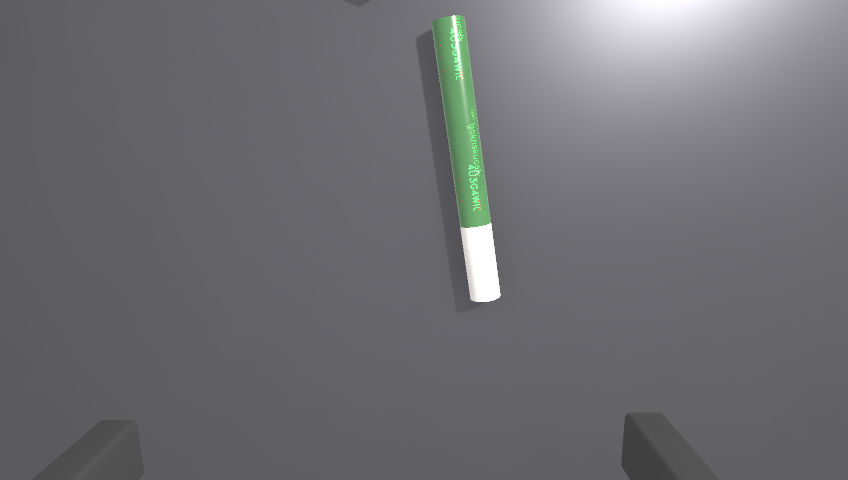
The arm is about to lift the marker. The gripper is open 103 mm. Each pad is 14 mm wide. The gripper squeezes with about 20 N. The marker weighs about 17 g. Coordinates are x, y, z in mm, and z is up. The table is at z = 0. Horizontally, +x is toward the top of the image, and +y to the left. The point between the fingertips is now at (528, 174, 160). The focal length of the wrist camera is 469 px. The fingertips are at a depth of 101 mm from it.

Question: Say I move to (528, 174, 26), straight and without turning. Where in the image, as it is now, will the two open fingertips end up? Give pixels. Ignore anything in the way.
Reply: (301, 275) and (509, 271)

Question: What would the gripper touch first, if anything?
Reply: Nothing

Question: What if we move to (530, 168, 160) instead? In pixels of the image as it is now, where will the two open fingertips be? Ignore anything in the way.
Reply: (168, 437) and (650, 430)

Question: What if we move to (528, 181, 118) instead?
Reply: (199, 358) and (540, 353)
